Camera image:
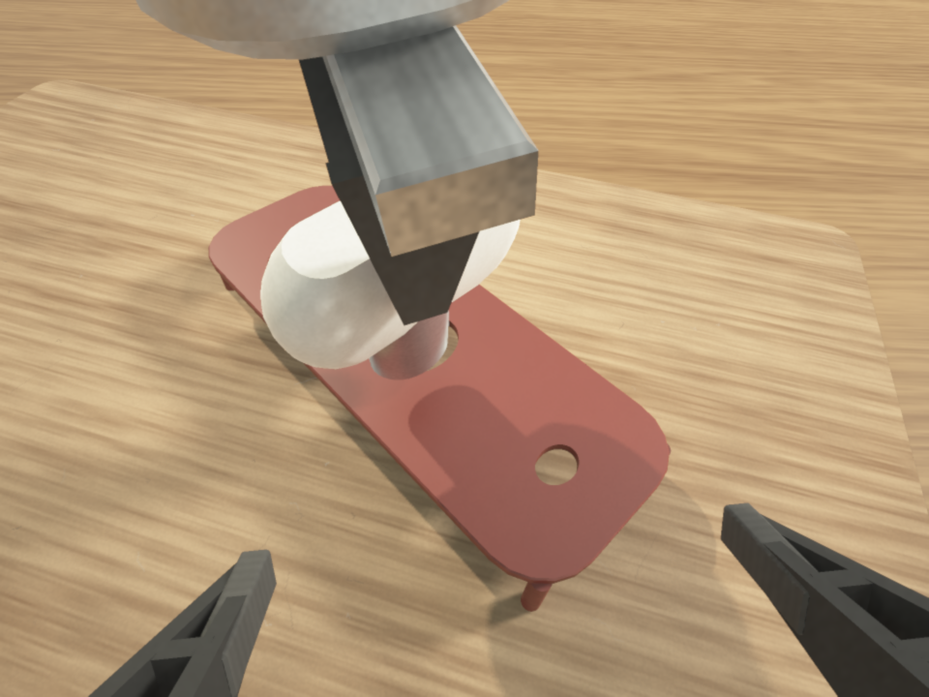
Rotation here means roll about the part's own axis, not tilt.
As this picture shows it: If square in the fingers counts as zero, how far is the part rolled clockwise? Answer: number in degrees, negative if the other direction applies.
-23
